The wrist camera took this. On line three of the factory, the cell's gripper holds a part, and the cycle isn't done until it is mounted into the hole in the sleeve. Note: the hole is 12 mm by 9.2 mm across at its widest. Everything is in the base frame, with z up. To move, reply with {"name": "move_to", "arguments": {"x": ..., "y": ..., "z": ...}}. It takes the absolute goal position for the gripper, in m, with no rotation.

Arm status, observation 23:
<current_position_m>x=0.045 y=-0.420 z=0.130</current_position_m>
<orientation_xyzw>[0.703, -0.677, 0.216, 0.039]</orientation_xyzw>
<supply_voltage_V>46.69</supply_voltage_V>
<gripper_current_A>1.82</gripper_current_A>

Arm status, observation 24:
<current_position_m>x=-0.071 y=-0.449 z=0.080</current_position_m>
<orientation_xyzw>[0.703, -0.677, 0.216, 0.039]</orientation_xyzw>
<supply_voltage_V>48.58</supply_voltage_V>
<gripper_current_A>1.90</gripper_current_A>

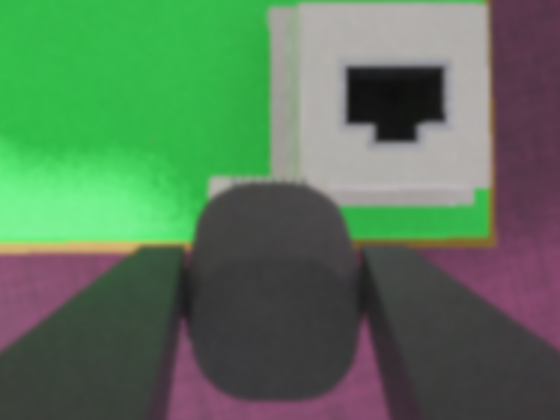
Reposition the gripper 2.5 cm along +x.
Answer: {"name": "move_to", "arguments": {"x": -0.046, "y": -0.449, "z": 0.080}}

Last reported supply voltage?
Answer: 48.58 V

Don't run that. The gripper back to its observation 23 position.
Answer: {"name": "move_to", "arguments": {"x": 0.045, "y": -0.420, "z": 0.130}}
